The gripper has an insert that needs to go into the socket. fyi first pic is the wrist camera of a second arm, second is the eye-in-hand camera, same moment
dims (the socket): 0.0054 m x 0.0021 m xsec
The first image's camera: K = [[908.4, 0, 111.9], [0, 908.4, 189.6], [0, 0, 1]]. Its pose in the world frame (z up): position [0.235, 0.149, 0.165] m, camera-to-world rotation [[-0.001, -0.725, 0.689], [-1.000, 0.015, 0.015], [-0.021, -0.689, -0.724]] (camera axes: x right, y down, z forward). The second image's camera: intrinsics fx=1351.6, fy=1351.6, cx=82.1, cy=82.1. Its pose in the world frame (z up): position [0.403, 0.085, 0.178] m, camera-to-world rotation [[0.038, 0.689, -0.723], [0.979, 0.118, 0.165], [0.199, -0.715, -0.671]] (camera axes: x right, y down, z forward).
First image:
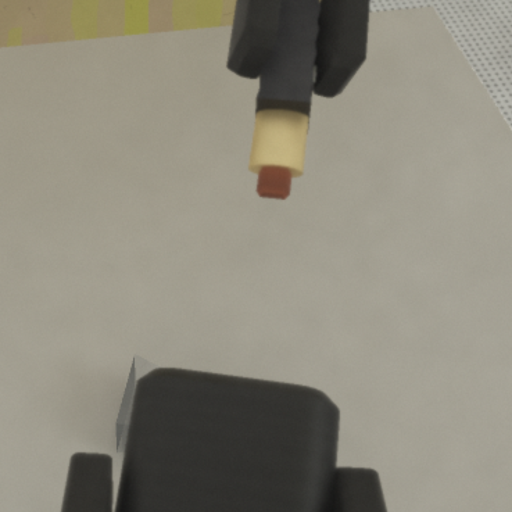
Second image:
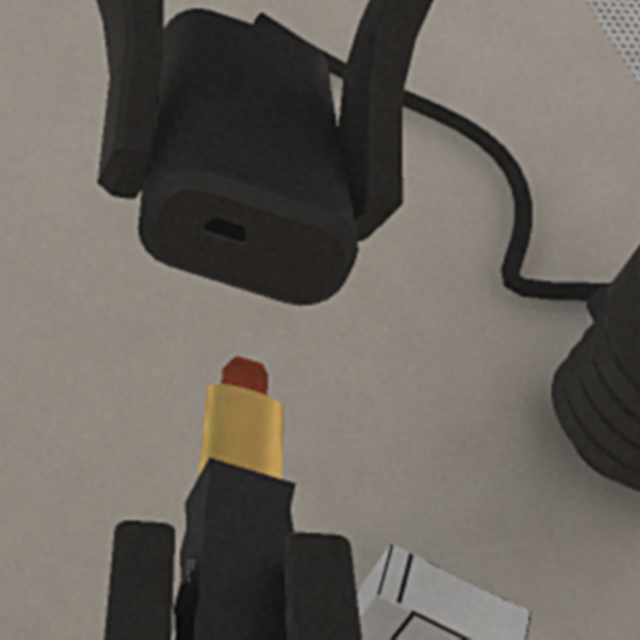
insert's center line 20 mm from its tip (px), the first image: (284, 97)
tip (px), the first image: (272, 195)
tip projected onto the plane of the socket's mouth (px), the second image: (243, 220)
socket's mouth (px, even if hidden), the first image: (261, 388)
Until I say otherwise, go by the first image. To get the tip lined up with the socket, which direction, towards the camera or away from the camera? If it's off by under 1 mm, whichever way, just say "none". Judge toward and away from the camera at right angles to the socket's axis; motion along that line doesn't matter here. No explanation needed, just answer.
away
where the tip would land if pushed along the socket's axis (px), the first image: (251, 383)
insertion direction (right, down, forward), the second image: [0.09, -0.43, 0.90]
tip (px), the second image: (247, 363)
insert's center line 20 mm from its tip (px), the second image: (236, 530)
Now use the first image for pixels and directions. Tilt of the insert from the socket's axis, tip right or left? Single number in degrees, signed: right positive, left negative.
0
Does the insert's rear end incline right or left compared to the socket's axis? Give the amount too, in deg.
0°
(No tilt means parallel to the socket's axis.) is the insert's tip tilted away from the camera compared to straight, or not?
no
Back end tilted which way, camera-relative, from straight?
Away from the camera.
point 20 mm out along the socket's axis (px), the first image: (276, 251)
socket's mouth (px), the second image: (226, 230)
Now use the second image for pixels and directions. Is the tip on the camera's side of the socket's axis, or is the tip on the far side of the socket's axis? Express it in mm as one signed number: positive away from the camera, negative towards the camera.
-1.3
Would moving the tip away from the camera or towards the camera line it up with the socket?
away
